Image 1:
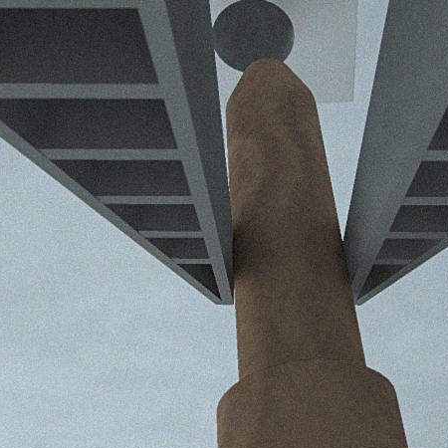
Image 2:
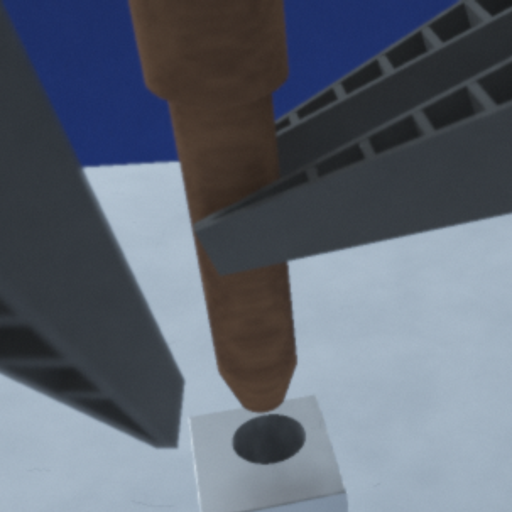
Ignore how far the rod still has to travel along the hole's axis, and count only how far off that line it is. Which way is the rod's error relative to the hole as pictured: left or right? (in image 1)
Right
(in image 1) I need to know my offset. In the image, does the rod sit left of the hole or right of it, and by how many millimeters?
Right of it, 3.3 mm
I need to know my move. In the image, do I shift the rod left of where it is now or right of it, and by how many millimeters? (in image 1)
Left of it, 3.3 mm
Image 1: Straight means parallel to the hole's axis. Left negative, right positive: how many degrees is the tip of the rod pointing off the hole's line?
-3.4°
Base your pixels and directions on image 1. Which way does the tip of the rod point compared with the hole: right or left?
Left
